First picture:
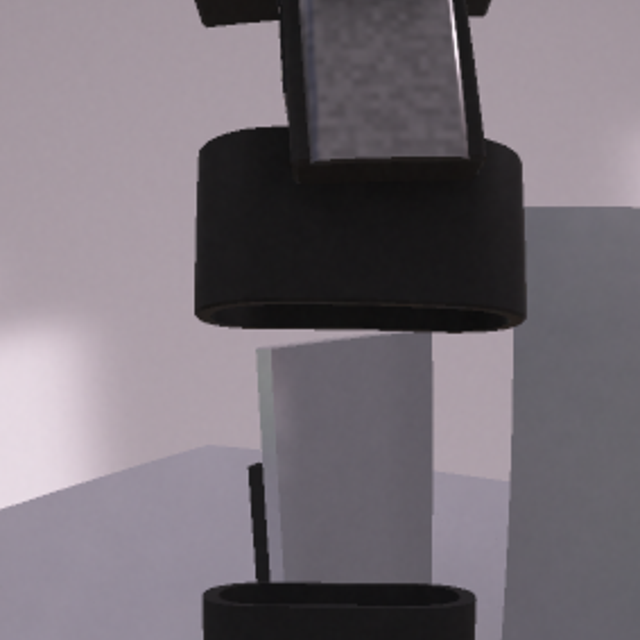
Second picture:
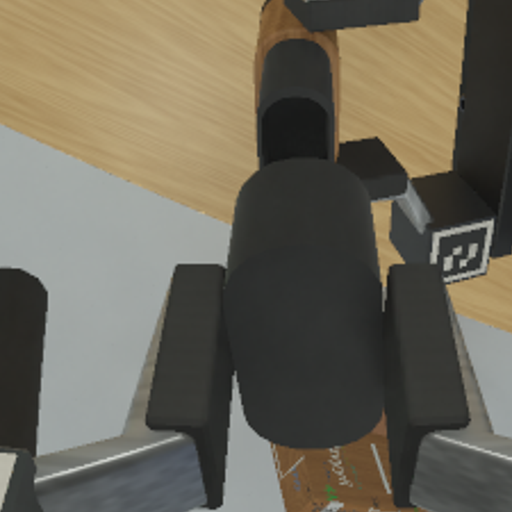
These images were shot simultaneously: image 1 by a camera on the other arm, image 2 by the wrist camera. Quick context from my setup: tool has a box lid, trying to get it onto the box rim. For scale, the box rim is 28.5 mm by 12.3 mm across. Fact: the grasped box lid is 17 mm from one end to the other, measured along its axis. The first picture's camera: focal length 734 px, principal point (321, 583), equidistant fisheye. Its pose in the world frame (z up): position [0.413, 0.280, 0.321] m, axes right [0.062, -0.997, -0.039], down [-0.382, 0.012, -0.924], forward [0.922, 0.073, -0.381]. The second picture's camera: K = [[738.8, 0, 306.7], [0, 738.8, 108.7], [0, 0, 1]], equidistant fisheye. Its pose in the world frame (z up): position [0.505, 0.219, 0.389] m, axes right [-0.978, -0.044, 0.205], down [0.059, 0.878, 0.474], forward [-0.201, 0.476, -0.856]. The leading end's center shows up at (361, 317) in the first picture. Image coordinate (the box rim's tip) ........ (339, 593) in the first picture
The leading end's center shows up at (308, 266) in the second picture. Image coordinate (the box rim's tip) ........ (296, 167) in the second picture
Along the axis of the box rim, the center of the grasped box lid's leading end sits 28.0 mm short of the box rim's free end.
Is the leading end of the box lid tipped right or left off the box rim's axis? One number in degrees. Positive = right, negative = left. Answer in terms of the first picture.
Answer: 0

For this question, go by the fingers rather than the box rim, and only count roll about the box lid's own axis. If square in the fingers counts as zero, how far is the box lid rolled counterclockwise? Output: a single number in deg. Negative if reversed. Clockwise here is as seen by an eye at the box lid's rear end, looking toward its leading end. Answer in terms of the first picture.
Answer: 4

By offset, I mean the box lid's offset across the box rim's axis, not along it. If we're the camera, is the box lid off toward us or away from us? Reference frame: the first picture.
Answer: toward us

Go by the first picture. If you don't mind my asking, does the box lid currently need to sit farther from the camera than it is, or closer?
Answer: farther

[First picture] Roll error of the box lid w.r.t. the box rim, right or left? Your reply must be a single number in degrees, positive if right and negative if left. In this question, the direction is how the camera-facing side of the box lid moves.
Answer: 4

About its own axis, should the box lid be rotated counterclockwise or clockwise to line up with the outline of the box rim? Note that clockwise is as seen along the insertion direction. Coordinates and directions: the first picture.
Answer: clockwise
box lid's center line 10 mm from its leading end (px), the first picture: (361, 222)
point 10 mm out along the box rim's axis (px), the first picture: (340, 497)
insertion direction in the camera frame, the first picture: [0.00, 0.98, 0.19]
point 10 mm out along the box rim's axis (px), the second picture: (295, 201)
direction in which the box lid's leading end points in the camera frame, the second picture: [0.00, -0.45, 0.89]
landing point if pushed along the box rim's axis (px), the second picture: (307, 156)
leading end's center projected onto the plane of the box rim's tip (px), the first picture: (359, 597)
